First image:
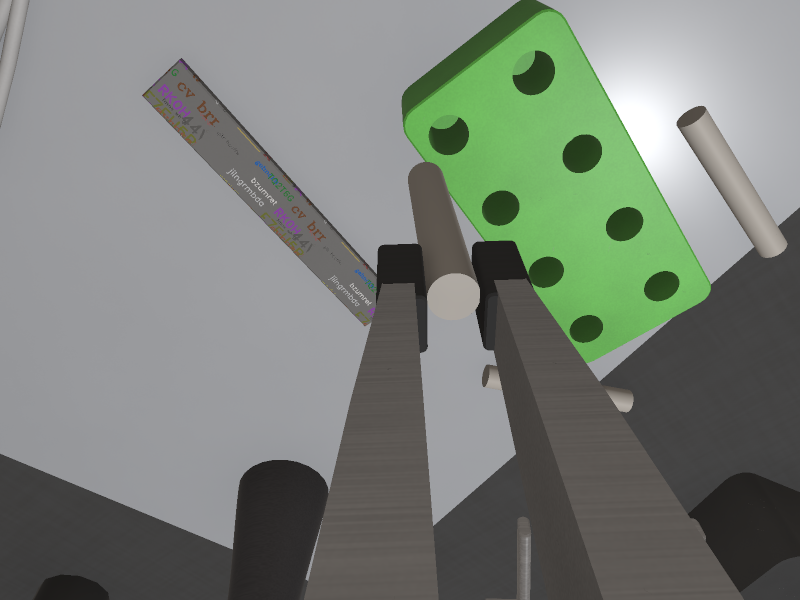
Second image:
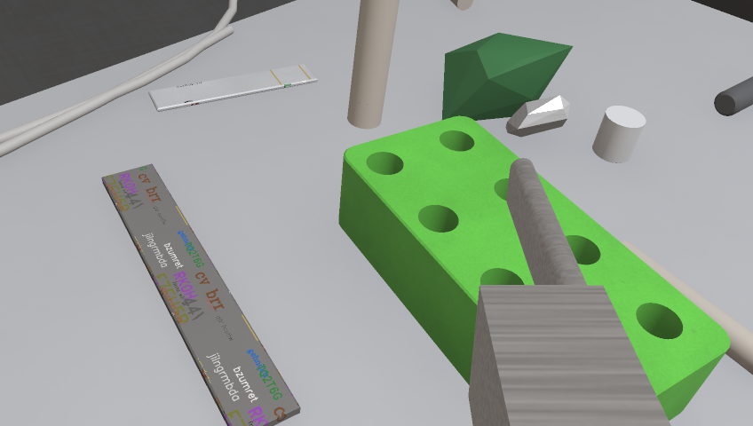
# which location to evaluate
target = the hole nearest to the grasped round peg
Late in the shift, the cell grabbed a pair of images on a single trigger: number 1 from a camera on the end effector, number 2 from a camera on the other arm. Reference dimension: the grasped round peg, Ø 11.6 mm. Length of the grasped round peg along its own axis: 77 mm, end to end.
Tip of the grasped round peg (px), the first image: [425, 179]
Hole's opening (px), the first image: [448, 135]
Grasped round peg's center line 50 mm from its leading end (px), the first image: [441, 244]
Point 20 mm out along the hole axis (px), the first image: [453, 153]
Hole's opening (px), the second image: [385, 163]
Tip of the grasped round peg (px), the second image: [364, 119]
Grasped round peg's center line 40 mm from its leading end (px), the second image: [378, 7]
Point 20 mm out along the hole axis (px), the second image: [390, 118]
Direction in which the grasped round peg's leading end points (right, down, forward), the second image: [-0.12, 0.75, 0.65]
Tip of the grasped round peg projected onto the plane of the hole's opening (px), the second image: [359, 172]
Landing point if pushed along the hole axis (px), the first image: [422, 156]
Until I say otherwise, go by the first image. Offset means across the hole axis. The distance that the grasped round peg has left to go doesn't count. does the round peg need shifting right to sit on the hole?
yes
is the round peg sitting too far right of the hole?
no
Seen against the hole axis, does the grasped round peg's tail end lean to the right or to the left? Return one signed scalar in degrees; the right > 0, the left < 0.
2
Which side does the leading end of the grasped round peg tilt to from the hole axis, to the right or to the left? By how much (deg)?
Left, 2 degrees
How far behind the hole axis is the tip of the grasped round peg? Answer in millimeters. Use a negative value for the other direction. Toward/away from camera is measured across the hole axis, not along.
5
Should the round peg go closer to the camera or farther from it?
Closer
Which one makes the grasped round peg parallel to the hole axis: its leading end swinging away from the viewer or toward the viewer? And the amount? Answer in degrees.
Toward, 1 degree
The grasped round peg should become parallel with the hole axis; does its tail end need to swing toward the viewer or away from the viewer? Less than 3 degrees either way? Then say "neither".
neither
